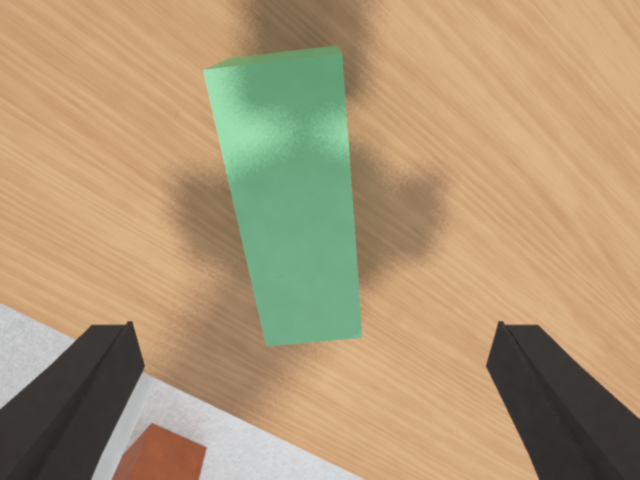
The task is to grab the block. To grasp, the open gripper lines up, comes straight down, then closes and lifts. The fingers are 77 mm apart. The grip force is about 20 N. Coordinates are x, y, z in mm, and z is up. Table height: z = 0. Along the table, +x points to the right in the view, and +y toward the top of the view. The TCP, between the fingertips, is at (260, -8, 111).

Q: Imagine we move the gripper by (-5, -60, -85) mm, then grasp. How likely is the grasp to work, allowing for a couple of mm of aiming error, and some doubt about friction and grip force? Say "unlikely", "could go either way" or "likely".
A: likely

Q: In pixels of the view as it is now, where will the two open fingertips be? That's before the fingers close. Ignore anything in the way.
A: (226, 311) and (388, 311)

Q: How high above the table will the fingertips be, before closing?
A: 25 mm

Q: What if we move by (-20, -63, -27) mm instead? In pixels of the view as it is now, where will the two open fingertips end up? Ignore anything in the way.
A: (150, 423) and (368, 422)
